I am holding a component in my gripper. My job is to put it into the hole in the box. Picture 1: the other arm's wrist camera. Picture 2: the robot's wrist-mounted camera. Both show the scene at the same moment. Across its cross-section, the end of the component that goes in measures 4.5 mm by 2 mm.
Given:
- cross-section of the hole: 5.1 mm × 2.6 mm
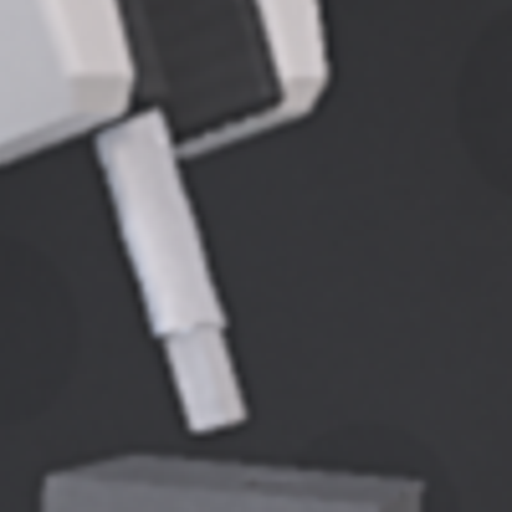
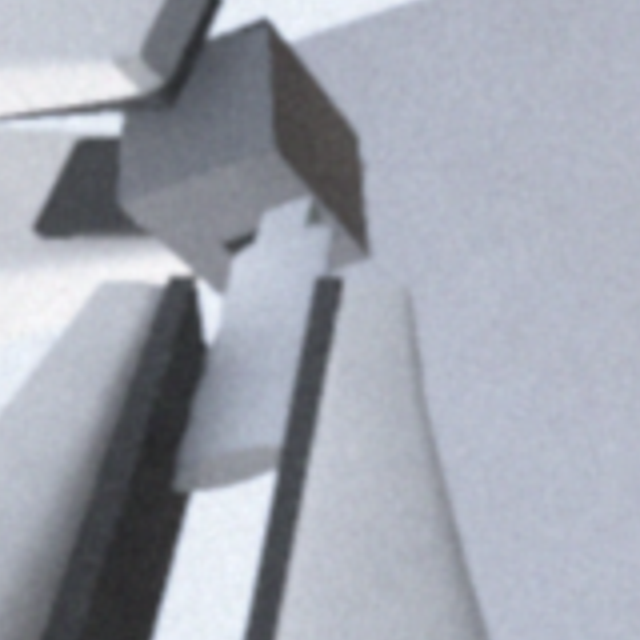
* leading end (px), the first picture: [220, 425]
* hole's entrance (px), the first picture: [267, 481]
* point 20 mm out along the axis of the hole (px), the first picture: [282, 113]
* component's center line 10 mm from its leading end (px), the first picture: [169, 259]
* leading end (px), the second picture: [293, 212]
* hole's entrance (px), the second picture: [255, 242]
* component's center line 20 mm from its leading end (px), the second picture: [258, 358]
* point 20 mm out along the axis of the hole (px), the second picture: [262, 432]
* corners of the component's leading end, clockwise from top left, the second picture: [264, 211], [311, 194], [322, 213], [275, 229]
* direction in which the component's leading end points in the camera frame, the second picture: [-0.06, -0.61, 0.79]
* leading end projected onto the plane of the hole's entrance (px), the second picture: [292, 191]
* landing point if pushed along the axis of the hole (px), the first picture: [218, 465]
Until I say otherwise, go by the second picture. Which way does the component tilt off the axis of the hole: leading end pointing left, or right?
right
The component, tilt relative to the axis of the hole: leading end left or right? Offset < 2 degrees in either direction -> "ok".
right
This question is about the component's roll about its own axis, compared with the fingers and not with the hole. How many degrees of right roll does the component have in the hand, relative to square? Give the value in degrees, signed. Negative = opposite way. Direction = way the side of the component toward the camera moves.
-24
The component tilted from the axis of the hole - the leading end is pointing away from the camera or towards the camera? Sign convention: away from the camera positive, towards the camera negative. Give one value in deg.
17
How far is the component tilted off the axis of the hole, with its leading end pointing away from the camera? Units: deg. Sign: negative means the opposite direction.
17
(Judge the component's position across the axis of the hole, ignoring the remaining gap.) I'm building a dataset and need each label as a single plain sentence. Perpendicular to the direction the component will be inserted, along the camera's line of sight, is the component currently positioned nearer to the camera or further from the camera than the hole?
It is positioned nearer to the camera.
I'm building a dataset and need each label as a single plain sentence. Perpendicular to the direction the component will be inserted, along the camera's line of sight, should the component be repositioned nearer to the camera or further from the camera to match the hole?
It should be repositioned further from the camera.
